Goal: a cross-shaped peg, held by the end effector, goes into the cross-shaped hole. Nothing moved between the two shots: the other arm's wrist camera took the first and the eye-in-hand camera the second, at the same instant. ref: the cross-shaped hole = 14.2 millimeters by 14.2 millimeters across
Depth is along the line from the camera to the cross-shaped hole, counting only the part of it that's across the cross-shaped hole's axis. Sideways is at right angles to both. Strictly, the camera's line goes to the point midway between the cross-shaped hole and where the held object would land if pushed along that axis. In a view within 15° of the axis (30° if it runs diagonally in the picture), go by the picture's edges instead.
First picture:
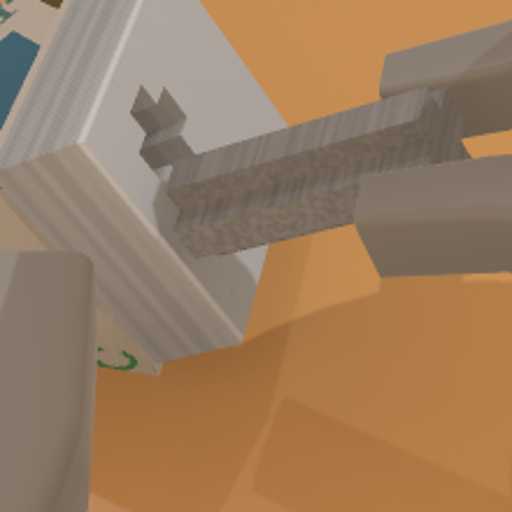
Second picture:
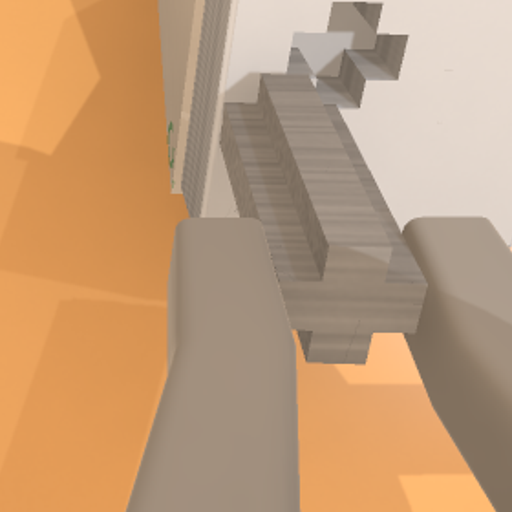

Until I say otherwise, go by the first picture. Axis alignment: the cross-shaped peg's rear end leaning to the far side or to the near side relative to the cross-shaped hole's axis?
near side
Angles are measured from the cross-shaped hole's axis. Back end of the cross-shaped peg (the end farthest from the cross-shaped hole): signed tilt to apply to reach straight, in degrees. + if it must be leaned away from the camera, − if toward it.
2.2°
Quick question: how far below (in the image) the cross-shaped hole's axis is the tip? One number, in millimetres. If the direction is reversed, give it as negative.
11.3
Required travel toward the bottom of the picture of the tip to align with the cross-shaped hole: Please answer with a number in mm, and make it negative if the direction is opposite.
-11.3
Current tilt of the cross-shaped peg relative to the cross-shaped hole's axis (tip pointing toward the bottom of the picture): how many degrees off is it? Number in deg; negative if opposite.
-1.6
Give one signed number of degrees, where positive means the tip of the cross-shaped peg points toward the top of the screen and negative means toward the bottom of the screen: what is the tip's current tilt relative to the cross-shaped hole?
1.6
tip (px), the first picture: (196, 209)
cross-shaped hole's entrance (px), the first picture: (163, 134)
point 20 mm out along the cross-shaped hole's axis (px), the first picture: (284, 92)
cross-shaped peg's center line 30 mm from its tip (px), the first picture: (386, 158)
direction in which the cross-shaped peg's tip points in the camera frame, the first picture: [-0.80, 0.20, 0.57]
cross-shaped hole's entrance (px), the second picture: (346, 56)
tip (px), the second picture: (277, 124)
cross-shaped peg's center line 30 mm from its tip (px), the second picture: (328, 256)
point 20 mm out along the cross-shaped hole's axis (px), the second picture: (397, 130)
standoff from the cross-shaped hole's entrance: 2.5 mm
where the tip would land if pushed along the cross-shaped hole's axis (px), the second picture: (272, 115)
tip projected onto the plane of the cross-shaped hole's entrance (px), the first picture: (182, 213)
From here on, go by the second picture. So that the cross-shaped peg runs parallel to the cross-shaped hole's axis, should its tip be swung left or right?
left
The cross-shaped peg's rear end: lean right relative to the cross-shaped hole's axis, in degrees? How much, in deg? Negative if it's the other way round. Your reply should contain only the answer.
-2.2
